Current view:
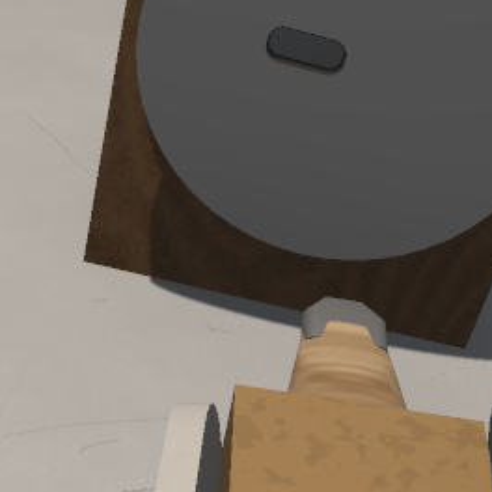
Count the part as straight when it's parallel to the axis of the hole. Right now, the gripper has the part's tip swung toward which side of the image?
Left

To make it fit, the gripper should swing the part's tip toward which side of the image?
Right

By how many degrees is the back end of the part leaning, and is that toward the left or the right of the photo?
2°, toward the right.

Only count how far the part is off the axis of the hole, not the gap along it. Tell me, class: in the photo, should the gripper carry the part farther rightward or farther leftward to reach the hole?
It should carry it farther leftward.

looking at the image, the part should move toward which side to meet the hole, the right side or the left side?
the left side

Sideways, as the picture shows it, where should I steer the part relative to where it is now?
Further left

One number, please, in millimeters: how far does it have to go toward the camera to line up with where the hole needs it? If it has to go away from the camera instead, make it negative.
+6.7 mm

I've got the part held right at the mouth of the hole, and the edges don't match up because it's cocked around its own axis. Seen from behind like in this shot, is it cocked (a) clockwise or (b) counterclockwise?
b
